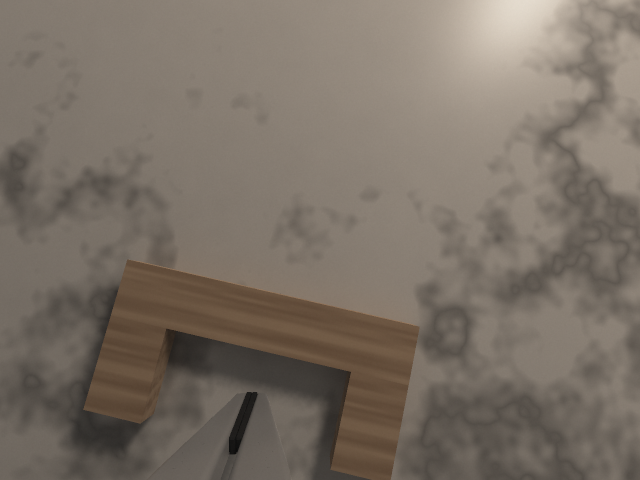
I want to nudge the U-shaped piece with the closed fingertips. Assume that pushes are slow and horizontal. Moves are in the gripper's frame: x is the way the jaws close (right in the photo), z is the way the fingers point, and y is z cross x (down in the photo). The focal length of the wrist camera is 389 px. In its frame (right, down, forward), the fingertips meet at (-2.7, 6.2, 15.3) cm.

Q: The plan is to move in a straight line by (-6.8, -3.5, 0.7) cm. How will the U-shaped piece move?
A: It slides, and turns clockwise by about 15° (seen from above).

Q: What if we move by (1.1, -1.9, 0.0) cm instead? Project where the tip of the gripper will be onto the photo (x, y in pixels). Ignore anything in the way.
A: (279, 349)
